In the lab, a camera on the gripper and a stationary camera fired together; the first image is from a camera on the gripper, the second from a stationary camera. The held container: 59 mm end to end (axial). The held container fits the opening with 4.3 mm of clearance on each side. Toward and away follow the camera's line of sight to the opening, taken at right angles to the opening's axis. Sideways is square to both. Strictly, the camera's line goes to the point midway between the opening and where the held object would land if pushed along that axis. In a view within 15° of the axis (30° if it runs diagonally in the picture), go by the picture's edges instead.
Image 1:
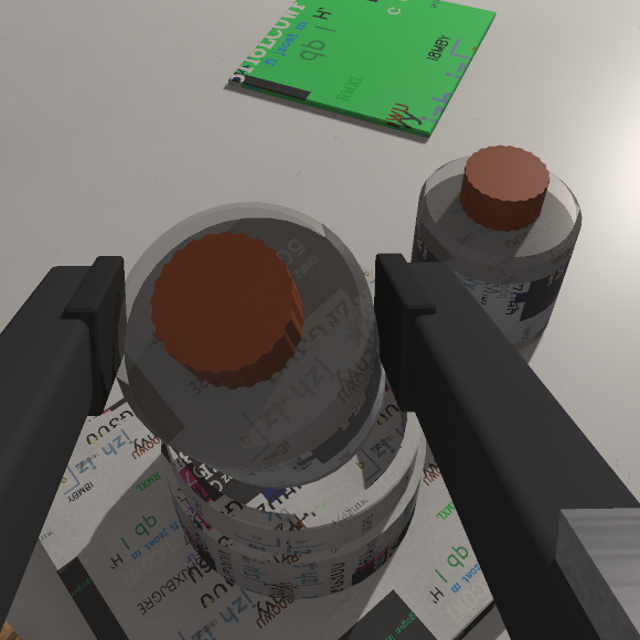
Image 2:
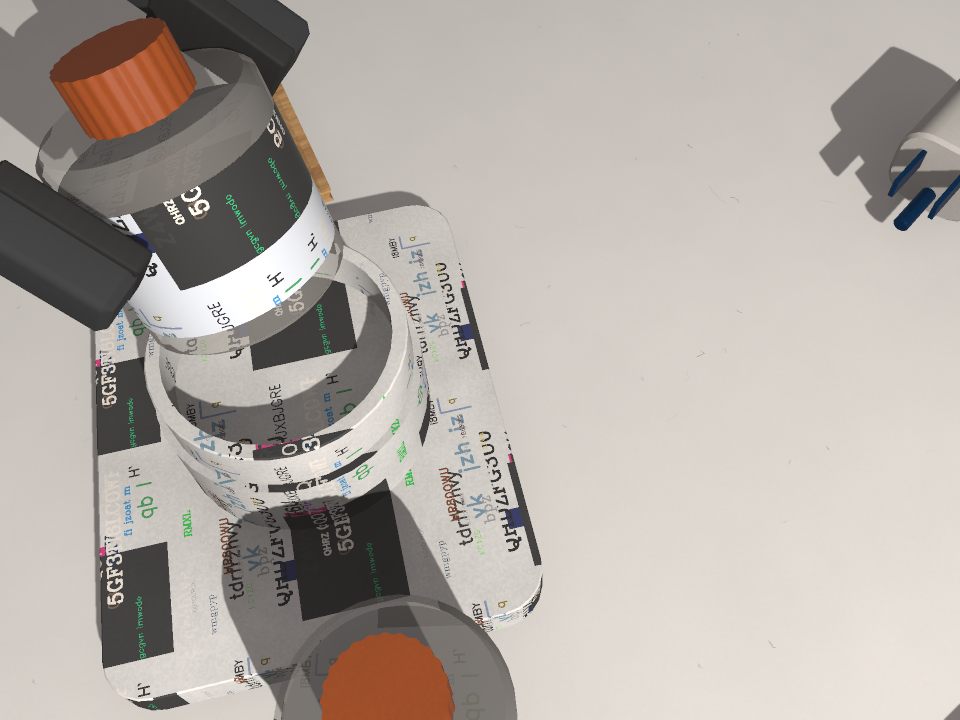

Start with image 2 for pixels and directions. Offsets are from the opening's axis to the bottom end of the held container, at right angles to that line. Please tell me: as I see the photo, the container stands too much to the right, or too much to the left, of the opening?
Too much to the left
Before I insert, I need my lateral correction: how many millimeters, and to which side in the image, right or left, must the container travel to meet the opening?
0.8 mm, right
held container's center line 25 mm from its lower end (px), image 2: (195, 197)
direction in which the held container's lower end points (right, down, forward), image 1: [0.18, 0.39, 0.90]
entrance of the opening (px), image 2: (275, 339)
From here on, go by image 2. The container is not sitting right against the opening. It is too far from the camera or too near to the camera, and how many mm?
Too far from the camera, by 4.4 mm.
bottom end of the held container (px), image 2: (249, 287)
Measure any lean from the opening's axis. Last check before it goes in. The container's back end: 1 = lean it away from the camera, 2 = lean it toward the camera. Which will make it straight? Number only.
2
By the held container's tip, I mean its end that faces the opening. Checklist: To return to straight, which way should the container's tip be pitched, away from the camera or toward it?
The tip should be pitched 21° away from the camera.
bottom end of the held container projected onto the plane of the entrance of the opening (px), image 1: (282, 416)
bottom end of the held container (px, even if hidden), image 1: (280, 379)
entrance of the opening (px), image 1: (291, 402)
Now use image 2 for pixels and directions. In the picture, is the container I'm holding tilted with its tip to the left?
No
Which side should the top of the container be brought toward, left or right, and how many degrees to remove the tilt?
Right, 6°
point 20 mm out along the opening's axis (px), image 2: (254, 290)
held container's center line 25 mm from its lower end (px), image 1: (259, 352)
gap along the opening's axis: 16.0 mm
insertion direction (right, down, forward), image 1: [0.05, 0.69, 0.72]
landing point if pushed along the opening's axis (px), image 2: (266, 327)
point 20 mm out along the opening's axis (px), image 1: (289, 354)
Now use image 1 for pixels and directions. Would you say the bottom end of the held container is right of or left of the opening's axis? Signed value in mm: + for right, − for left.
-2.3
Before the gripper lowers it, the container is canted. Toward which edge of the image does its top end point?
Left
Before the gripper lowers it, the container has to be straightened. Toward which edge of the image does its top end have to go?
Right
